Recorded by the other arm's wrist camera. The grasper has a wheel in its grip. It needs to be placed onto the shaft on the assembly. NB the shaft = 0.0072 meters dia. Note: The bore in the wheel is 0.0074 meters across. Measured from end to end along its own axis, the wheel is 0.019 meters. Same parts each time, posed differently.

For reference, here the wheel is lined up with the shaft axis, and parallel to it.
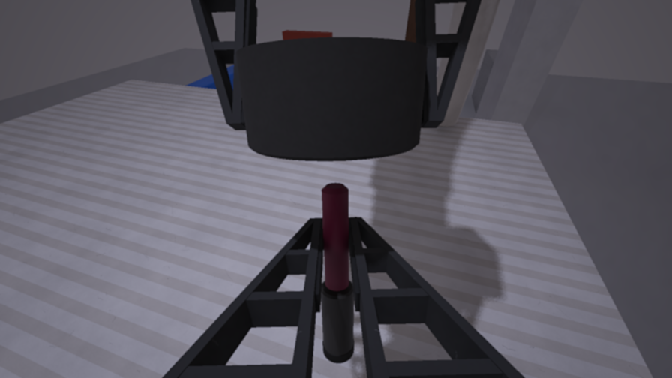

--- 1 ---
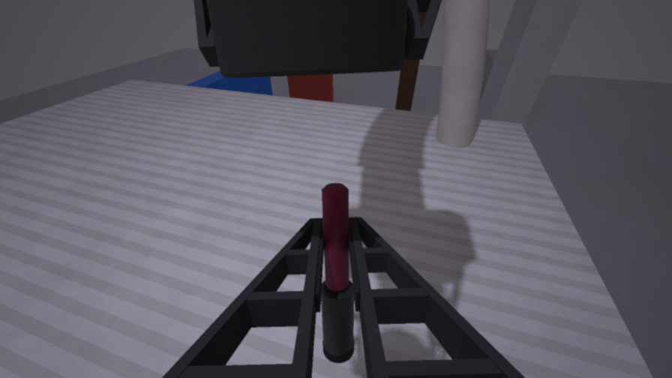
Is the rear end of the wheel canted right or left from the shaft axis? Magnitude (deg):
Left, 1°
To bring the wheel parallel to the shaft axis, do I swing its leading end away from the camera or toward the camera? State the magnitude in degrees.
Toward, 4°
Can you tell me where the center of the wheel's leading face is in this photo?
[314, 74]

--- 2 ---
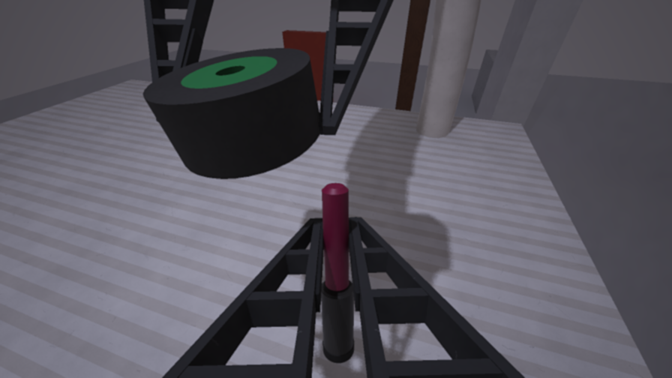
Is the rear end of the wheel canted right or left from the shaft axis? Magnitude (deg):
Left, 9°
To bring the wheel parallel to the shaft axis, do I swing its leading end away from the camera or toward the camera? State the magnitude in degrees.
Toward, 19°
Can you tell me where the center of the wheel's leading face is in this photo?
[255, 138]
